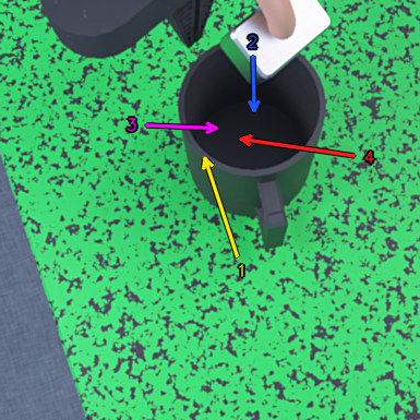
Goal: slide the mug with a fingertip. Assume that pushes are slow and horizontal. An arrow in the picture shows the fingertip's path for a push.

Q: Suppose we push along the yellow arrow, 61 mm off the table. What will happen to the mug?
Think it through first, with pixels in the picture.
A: The push goes from [237, 256] to [205, 158].
In the picture, it goes mostly up.
The center of mass is at [252, 145]. Projected to the push's height, it's at [253, 134].
The push's line passes left of the center of mass.
Pushing up, left of the center of mass, turns it clockwise.
Answer: It slides, and turns clockwise by about 30° (seen from above).
